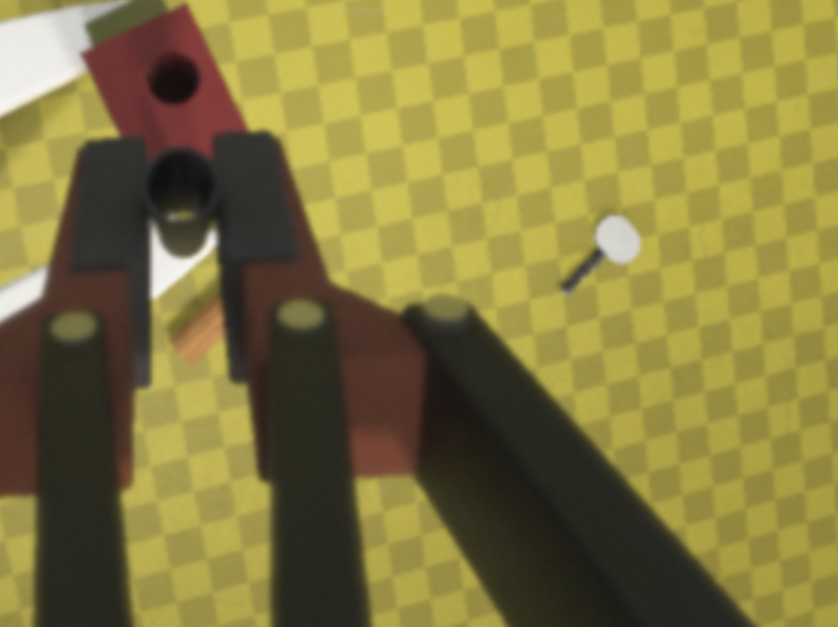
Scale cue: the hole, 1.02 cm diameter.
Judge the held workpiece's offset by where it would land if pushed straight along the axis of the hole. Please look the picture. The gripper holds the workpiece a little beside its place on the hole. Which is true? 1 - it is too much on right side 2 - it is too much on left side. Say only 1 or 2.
1
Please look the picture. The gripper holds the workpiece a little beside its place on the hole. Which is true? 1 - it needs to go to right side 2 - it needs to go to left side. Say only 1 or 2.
2
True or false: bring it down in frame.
False
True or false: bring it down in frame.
False
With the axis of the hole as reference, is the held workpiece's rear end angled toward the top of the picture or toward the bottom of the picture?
Up
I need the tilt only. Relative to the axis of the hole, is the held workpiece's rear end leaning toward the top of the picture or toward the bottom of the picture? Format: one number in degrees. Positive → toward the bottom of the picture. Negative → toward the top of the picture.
-6
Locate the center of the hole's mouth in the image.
(173, 78)
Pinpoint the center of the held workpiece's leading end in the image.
(183, 234)
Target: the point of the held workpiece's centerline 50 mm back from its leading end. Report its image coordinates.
(182, 205)
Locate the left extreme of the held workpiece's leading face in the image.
(158, 234)
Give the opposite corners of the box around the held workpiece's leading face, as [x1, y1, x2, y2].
[158, 209, 208, 259]
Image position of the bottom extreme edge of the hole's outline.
(173, 105)
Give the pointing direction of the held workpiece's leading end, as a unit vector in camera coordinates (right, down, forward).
[-0.01, 0.17, 0.98]
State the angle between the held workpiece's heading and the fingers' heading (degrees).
36 deg
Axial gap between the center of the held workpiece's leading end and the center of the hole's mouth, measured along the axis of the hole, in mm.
Can't tell exactly when looking along the axis: roughly 0 to 13 mm. A look from the side would help.
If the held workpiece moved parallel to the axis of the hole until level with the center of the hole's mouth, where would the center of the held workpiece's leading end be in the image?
(183, 234)
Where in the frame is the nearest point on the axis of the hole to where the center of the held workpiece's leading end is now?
(173, 78)
